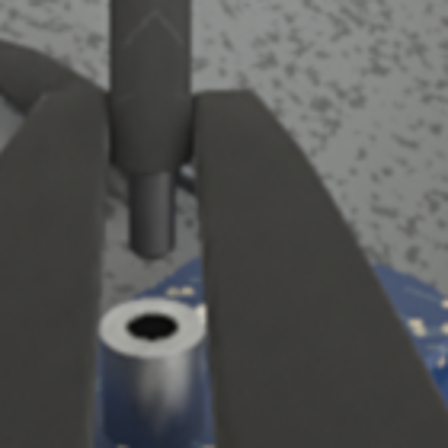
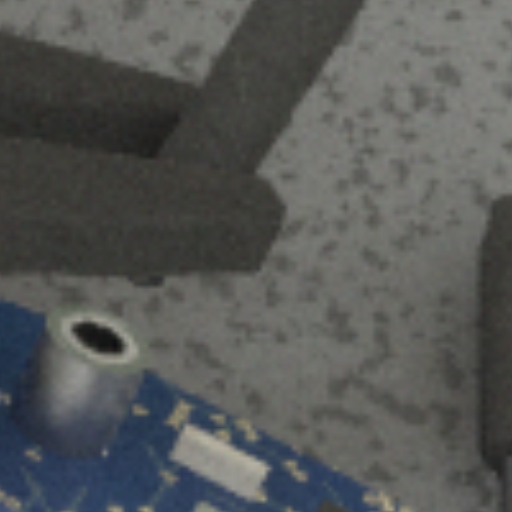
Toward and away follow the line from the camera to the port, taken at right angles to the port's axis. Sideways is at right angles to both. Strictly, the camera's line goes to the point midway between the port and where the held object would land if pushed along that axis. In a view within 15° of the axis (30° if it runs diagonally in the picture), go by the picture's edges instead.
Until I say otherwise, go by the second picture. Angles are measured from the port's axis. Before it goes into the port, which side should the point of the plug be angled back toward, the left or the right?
It should be angled back toward the right.
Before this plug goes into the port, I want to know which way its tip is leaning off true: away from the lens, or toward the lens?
Toward the lens
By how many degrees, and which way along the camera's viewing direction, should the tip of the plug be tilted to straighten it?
4° away from the camera
